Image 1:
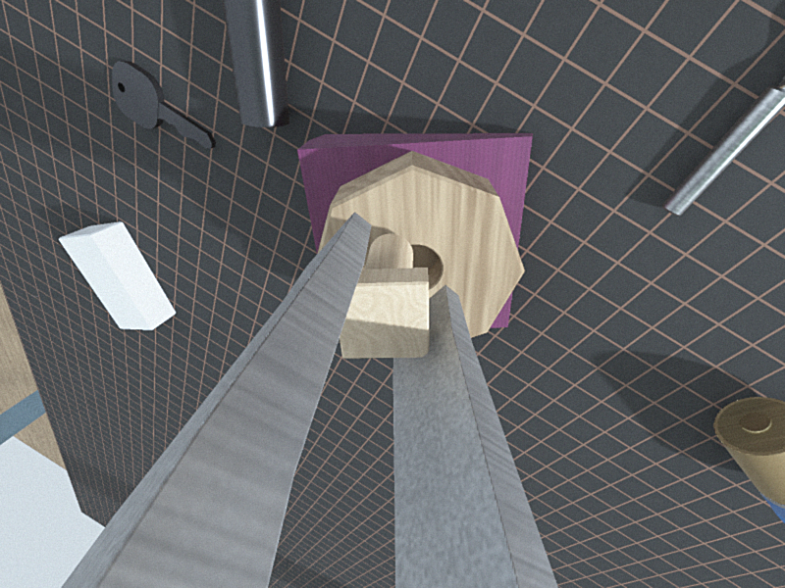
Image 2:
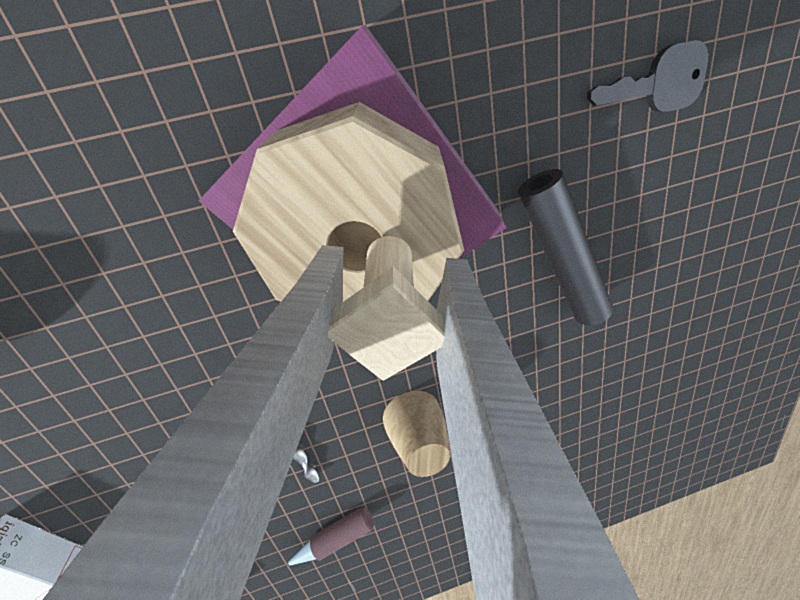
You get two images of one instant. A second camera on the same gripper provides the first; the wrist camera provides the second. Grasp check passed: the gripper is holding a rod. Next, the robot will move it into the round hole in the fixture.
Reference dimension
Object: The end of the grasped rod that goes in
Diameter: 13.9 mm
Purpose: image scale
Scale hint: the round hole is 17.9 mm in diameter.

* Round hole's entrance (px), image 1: (415, 269)
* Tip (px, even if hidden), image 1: (391, 252)
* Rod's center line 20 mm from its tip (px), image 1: (387, 283)
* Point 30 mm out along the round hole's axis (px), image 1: (415, 323)
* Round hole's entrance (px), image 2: (356, 247)
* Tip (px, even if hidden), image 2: (389, 253)
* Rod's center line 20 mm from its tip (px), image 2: (388, 291)
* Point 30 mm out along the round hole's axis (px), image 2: (345, 306)
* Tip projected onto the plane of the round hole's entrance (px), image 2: (389, 250)
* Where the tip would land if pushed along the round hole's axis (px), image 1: (391, 249)
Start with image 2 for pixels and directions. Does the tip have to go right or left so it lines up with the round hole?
Left
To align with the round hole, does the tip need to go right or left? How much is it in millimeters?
11 mm left
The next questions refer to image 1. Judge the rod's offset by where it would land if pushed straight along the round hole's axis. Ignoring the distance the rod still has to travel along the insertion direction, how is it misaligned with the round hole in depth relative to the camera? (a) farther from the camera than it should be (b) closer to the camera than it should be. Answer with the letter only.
b
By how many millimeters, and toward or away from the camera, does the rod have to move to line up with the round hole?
7 mm away from the camera.
